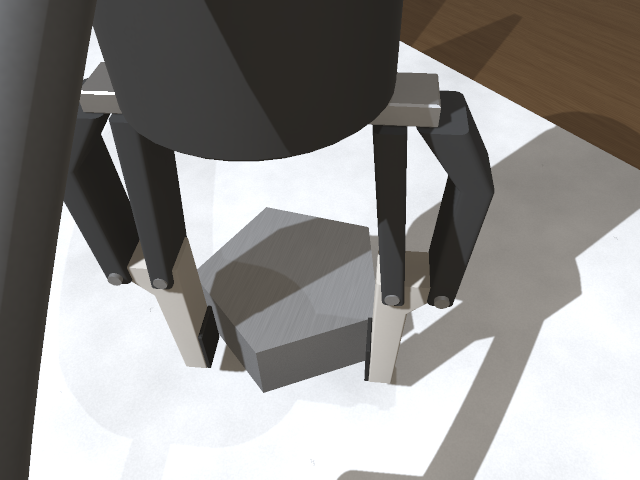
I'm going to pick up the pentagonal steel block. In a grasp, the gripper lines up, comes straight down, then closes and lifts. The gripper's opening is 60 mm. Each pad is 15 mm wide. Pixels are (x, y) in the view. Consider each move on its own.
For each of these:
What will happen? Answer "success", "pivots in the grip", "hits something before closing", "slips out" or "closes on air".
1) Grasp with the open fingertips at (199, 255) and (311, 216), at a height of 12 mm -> slips out
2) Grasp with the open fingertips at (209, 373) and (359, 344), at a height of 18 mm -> hits something before closing
